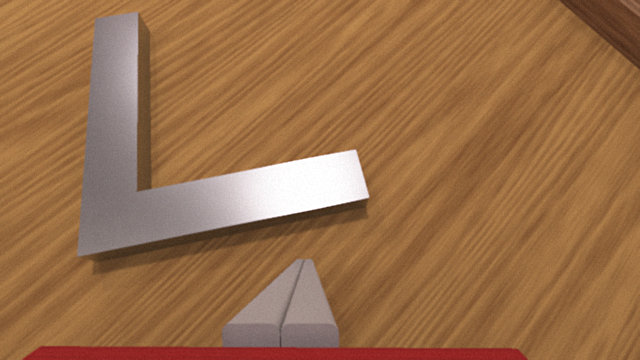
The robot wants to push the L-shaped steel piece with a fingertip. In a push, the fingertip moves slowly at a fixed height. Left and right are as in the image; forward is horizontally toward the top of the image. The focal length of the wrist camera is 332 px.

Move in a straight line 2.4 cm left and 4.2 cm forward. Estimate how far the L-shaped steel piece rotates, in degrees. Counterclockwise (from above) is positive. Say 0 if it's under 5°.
8

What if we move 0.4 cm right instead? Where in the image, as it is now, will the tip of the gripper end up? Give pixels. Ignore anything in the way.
[312, 271]

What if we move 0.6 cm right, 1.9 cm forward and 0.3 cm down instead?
[318, 233]

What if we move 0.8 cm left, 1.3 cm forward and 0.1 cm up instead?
[288, 246]
